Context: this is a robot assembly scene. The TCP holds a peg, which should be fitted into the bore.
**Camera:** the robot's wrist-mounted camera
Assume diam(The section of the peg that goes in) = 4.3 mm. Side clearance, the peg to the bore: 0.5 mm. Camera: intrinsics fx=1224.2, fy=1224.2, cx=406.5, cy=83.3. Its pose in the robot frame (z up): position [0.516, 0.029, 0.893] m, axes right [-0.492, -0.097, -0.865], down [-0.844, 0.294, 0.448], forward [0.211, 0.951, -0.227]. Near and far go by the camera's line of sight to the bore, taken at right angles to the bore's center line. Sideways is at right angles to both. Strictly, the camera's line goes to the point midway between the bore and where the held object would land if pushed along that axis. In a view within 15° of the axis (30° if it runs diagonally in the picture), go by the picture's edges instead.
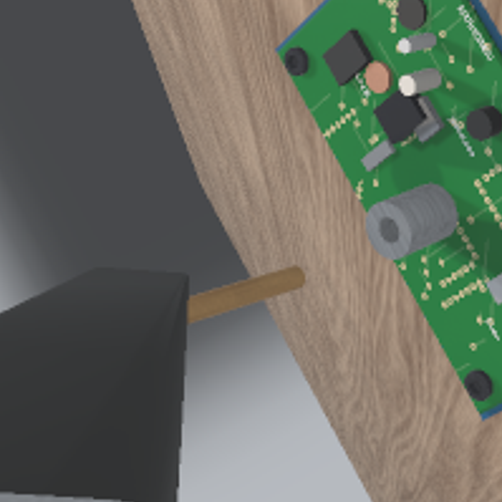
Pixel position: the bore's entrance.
(387, 230)
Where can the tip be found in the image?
(297, 276)
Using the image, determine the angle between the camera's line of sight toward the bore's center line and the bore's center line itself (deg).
45°
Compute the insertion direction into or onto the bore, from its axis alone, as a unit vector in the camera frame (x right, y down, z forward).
[0.64, -0.18, 0.75]
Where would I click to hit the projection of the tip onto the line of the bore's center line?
(287, 273)
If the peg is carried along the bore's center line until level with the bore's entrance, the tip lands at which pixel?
(397, 233)
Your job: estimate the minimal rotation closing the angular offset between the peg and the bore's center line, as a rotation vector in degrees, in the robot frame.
[-2, -3, -3]
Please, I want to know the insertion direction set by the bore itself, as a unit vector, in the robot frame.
[0.00, 0.60, -0.80]
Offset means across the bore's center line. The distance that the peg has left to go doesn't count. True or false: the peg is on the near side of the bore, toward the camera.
True
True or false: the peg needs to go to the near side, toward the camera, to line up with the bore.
False
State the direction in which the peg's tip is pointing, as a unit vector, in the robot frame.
[-0.07, 0.62, -0.78]
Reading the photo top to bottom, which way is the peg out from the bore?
Toward the bottom
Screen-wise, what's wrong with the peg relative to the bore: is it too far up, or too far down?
It's too far down on the screen.
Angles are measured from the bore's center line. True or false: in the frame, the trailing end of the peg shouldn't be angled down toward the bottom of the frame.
False
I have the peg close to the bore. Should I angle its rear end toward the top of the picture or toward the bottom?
Bottom
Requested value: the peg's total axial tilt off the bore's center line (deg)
5°
